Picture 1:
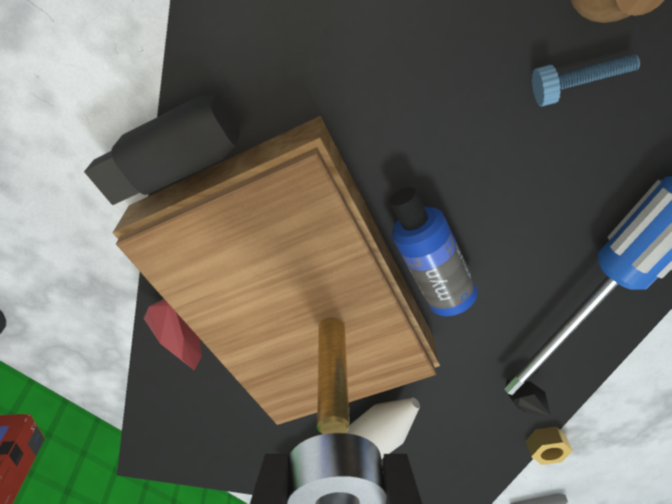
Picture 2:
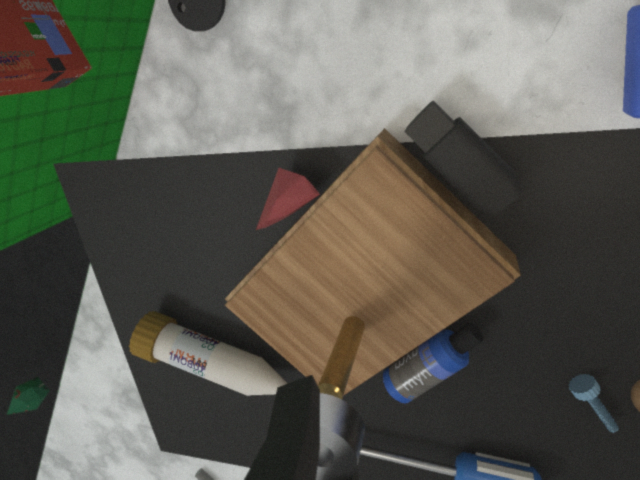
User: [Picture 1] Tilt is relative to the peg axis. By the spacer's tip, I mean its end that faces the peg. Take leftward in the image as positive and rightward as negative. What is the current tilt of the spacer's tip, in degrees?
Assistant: 2°

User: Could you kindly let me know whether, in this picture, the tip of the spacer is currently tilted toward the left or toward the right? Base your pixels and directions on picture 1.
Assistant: The tip is tilted toward the left.

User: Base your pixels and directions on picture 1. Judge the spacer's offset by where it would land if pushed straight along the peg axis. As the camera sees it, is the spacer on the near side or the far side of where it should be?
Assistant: the near side

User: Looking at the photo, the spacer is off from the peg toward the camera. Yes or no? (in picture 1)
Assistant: Yes

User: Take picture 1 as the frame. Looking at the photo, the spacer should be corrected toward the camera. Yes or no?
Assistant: No
